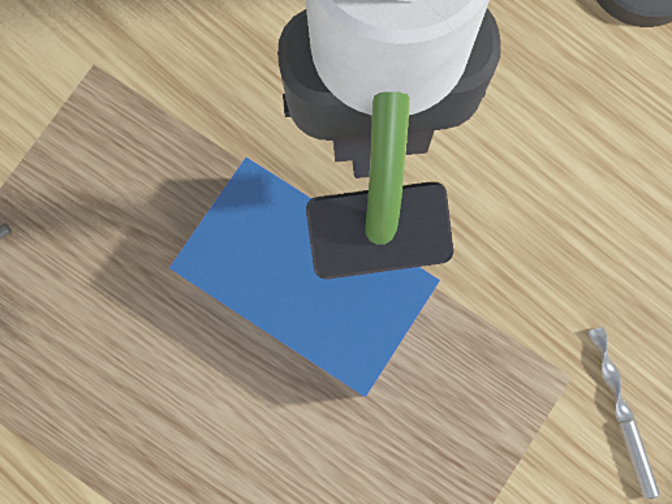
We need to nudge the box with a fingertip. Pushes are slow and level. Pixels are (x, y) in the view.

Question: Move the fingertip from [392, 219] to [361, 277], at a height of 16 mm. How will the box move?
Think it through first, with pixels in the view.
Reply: In the view, it goes mostly down.
The center of mass is at [306, 279].
The push's line passes right of the center of mass.
Pushing down, right of the center of mass, turns it clockwise.
Answer: It slides, and turns clockwise by about 20° (seen from above).
